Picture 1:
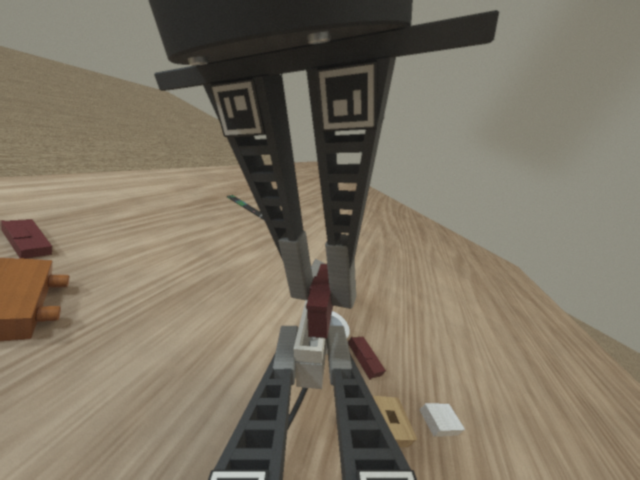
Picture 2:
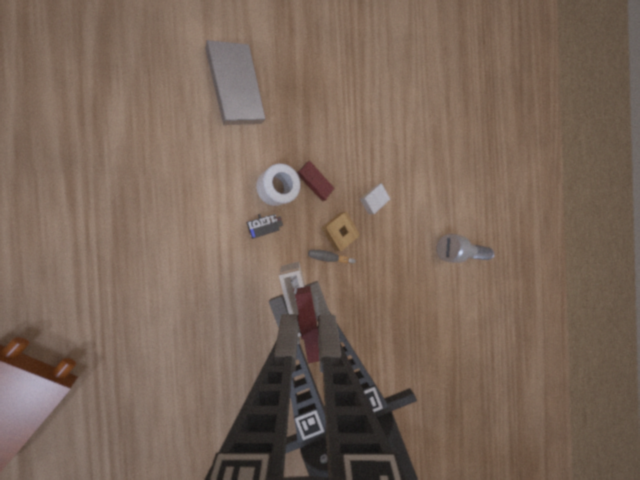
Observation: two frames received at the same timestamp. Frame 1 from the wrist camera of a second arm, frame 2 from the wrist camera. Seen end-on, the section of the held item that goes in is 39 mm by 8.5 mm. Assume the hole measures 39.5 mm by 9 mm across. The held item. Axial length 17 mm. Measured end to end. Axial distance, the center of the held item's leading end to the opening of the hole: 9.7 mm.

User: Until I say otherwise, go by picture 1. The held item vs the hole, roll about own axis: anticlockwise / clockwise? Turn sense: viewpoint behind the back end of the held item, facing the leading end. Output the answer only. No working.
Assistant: Clockwise

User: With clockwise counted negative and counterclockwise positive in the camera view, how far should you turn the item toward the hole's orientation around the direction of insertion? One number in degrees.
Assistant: +3.2°

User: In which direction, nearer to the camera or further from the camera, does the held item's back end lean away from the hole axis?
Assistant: Further

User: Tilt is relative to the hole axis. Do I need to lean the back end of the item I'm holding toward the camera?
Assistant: Yes.

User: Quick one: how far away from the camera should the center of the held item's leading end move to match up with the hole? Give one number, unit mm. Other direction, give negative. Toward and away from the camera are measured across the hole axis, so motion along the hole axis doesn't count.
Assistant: 6.4

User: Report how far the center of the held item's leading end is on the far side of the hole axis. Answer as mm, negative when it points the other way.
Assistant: -6.4

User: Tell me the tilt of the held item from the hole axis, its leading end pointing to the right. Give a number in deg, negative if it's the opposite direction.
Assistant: 0.5

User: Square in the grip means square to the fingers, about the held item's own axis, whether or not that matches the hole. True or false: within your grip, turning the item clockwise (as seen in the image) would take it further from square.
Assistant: False

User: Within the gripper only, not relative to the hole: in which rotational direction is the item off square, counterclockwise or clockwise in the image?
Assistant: Counterclockwise
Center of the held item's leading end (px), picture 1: x=323, y=311
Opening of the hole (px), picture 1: x=313, y=318
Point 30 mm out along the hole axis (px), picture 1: x=312, y=271
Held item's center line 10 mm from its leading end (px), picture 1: x=323, y=294
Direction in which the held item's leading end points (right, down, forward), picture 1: [0.03, 0.93, 0.36]
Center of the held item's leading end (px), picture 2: x=309, y=316
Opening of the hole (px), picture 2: x=297, y=304
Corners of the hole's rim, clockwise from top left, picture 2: x=283, y=278, x=296, y=274, x=310, y=330, x=297, y=333
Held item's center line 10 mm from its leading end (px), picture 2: x=309, y=323
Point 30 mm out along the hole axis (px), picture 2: x=297, y=325
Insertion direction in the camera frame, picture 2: [-0.05, -0.15, 0.99]
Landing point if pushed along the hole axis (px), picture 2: x=308, y=310
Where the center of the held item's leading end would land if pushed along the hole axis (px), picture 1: x=324, y=326

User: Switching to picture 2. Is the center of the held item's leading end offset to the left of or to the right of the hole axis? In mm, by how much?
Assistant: 7.3 mm right

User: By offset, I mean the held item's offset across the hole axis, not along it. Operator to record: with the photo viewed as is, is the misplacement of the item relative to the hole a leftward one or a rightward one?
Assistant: Rightward
